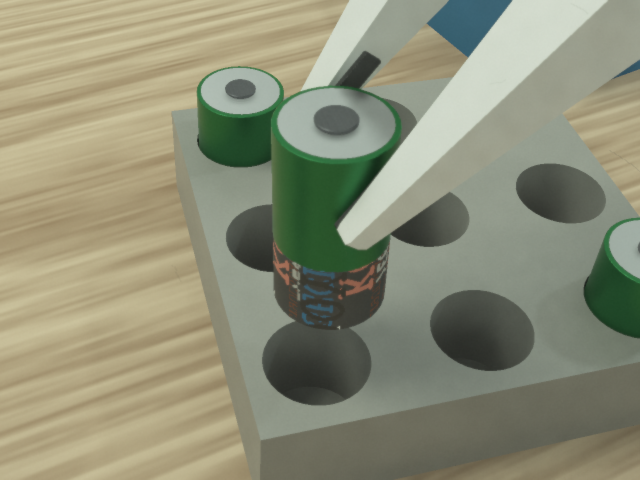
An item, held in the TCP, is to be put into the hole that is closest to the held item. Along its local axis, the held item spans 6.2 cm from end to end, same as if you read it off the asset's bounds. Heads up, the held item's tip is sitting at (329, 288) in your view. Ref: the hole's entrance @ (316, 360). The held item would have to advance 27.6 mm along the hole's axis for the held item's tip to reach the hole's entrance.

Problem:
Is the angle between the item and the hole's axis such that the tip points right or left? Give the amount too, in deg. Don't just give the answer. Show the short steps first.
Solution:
Tip at (329, 288)
50 mm back along its center line: (334, 156)
If it were straight, that would be at (341, 158)
The difference has a component of 6.5 px left
At about 3.86 px/mm, that's 6.5 / 3.86 = 1.7 mm
Its top leans asin(1.7 / 50) = 2° that way, so its tip points right
Final answer: right, 2 degrees

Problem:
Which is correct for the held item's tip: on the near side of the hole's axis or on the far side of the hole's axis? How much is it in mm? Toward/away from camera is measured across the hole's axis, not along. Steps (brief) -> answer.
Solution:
Tip at (329, 288), hole at (316, 360)
Gap along the axis ≈ 27.6 mm
Pushed straight in, it lands at (323, 347)
Its miss has a component of 13.7 px to the far side
Scale that way ≈ 2.5 px/mm
Offset = 13.7 / 2.5 = 5.5 mm
Final answer: far side, 5.5 mm

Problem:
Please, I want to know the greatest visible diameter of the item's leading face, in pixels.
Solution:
111 px

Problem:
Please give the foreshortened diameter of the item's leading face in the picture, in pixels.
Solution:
80 px

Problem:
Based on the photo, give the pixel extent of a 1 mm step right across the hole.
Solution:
3.2

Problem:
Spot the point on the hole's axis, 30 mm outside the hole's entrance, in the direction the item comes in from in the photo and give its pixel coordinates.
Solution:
(322, 296)

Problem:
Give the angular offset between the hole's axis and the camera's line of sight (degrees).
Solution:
38 degrees

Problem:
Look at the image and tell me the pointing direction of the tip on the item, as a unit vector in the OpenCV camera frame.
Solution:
[-0.02, 0.72, 0.69]

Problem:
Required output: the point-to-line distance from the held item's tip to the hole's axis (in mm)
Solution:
5.8 mm
